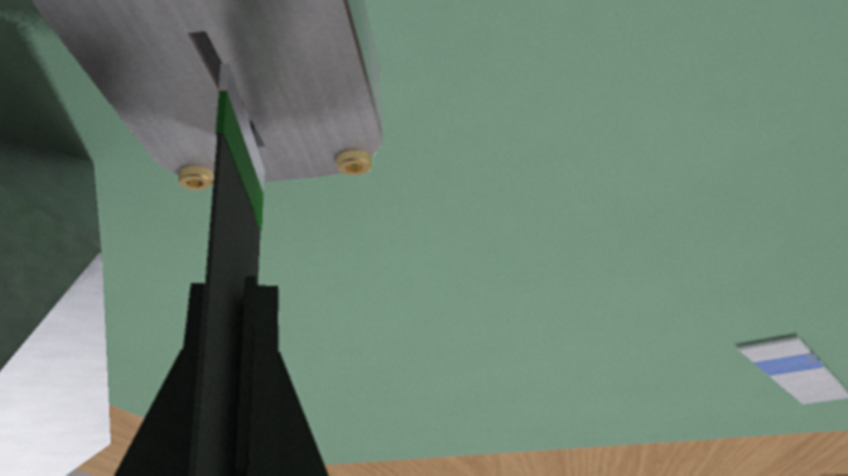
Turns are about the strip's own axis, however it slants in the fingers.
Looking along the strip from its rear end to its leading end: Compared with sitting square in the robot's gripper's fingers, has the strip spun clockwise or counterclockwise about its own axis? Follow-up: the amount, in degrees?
Counterclockwise, 11.9 degrees
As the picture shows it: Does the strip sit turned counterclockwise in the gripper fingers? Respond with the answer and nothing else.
Yes
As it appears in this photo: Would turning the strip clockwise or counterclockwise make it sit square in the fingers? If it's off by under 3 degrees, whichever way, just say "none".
Clockwise
